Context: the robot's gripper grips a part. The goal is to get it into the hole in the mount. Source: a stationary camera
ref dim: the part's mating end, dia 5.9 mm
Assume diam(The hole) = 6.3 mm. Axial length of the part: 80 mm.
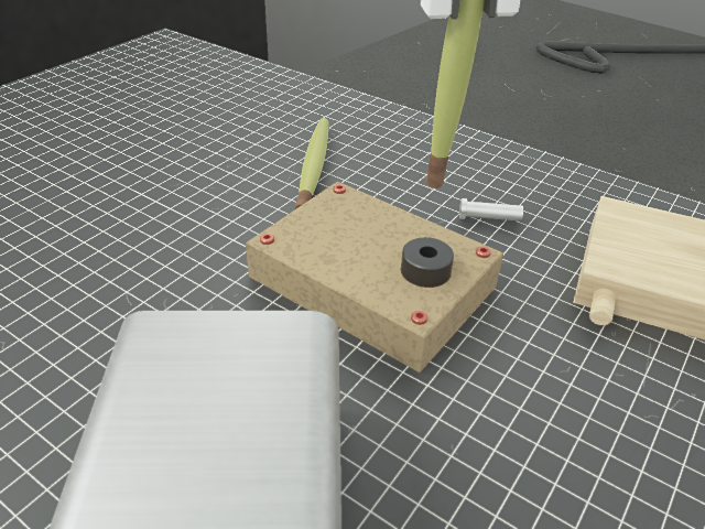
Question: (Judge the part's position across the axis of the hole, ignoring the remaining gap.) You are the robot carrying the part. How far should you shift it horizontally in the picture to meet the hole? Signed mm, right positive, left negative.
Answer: +0.9 mm
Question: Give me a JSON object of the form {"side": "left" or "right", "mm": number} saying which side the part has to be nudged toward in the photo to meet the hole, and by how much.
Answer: {"side": "right", "mm": 0.9}
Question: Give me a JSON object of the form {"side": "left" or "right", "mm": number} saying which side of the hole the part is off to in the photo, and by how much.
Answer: {"side": "left", "mm": 0.9}
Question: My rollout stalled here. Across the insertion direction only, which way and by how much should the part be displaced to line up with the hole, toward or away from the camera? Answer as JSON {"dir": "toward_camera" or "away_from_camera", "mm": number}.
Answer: {"dir": "toward_camera", "mm": 10.7}
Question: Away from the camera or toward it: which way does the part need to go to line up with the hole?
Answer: toward
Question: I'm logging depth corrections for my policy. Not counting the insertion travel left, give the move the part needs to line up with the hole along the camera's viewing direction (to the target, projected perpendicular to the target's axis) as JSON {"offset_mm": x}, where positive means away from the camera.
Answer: {"offset_mm": -10.7}
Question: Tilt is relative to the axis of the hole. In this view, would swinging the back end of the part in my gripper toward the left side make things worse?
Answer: No
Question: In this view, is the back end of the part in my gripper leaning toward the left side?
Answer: No
